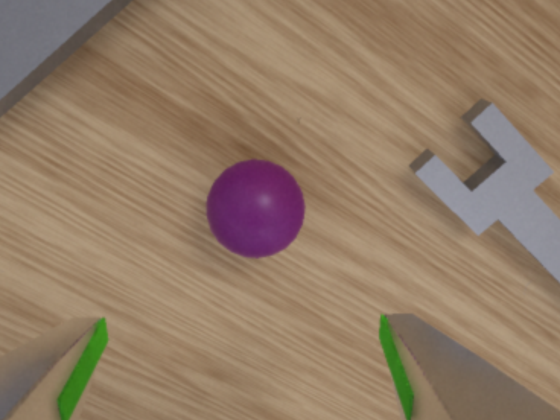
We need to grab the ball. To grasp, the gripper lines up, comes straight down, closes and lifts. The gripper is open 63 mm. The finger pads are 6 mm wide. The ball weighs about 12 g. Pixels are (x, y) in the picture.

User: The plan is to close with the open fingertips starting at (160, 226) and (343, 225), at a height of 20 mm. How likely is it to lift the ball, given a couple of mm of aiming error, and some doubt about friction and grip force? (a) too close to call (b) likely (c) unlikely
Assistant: b
